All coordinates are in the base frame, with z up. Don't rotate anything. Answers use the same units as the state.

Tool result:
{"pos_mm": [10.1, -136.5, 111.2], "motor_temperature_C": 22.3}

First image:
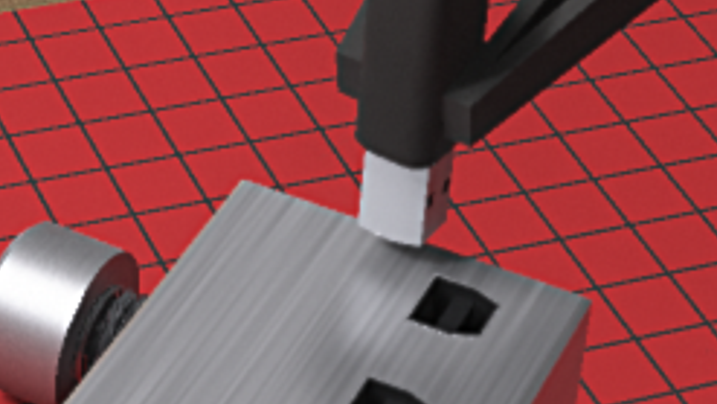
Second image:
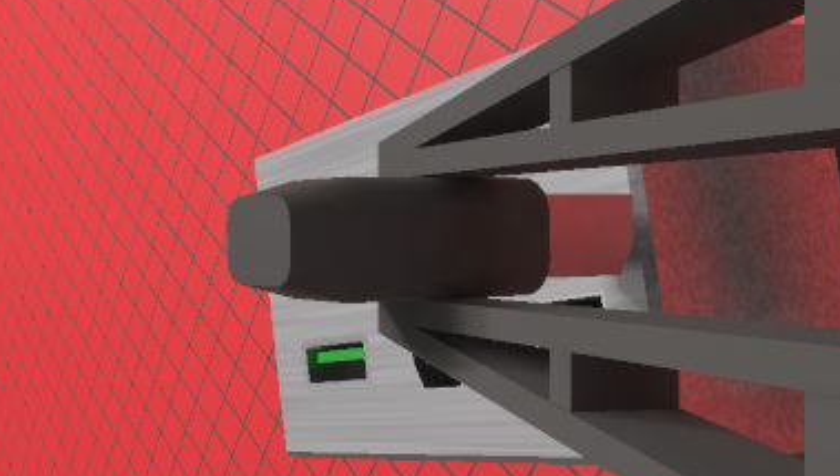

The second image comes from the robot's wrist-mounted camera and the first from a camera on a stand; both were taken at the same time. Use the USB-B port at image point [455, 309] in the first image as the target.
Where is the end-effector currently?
[10.1, -136.5, 111.2]

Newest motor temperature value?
22.3 C

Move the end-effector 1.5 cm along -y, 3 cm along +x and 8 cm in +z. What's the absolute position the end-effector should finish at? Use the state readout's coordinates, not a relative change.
[40.1, -151.5, 191.2]
